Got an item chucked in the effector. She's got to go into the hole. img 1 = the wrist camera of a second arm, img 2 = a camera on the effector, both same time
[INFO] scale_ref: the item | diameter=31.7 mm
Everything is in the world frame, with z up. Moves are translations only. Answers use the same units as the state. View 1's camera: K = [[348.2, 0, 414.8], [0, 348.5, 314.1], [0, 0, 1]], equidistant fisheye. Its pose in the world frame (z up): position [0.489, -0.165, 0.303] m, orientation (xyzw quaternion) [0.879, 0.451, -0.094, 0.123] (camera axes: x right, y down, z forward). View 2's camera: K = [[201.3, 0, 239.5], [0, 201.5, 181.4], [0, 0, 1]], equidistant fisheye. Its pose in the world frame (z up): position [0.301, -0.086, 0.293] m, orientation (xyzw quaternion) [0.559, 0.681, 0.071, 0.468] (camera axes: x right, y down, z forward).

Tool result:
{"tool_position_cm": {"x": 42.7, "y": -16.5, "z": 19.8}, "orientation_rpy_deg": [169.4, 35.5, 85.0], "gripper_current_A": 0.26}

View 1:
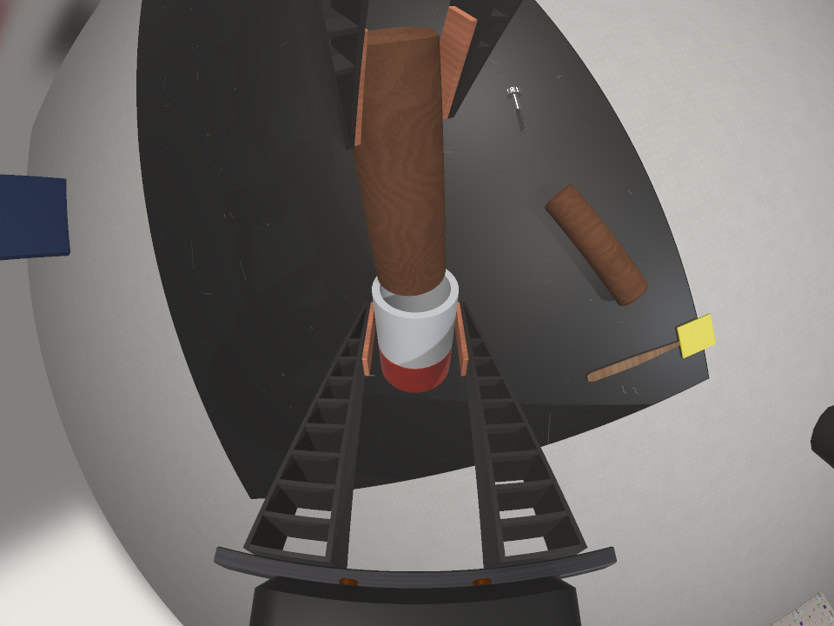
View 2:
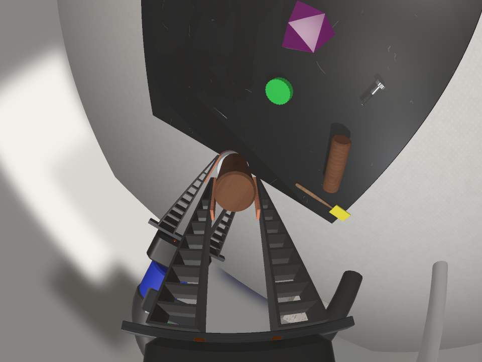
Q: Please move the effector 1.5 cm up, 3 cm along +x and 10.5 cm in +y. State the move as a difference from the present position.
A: {"x": 3.0, "y": 10.5, "z": 1.5}
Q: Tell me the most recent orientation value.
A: [169.4, 35.5, 85.0]
